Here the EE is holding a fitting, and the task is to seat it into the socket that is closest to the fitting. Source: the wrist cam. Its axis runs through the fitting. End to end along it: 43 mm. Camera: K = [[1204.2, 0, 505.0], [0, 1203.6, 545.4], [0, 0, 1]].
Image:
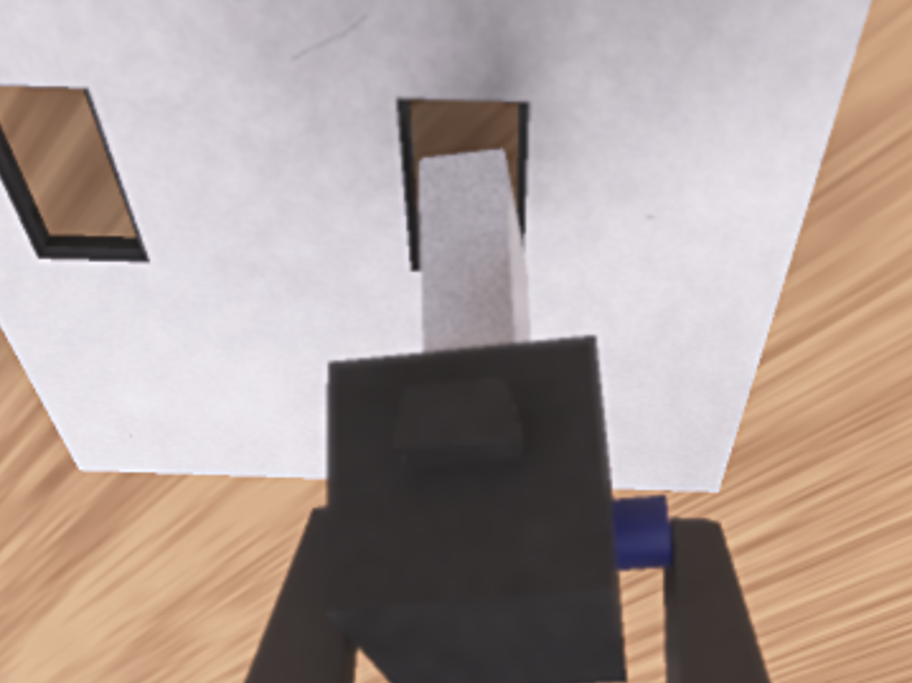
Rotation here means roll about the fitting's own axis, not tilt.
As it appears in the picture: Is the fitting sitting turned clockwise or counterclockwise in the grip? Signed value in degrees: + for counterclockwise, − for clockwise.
7.4
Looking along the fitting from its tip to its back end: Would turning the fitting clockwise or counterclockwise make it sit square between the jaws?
counterclockwise
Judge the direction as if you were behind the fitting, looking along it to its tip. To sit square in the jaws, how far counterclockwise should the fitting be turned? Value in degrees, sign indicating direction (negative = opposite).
-7.4
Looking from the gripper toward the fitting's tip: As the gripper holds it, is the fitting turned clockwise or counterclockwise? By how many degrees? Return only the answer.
counterclockwise, 7.4°
